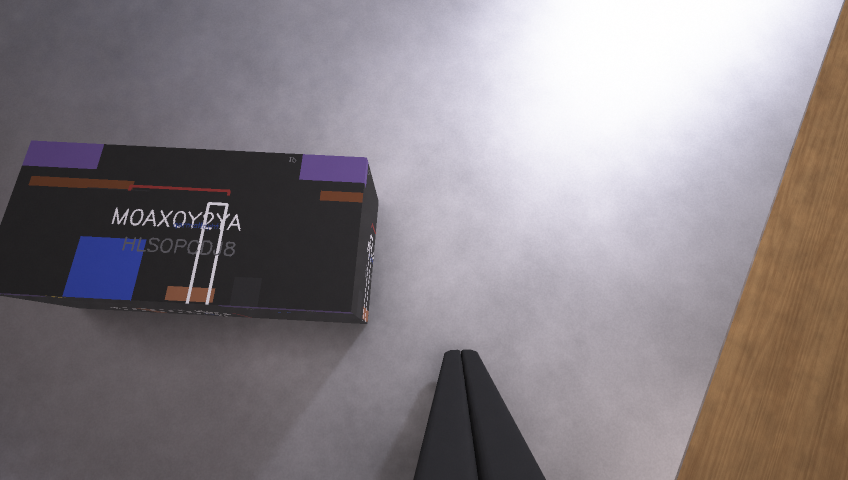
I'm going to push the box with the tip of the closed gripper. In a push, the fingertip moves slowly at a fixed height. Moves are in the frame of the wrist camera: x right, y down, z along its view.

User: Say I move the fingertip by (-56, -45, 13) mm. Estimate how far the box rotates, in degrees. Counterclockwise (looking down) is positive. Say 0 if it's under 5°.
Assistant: 7
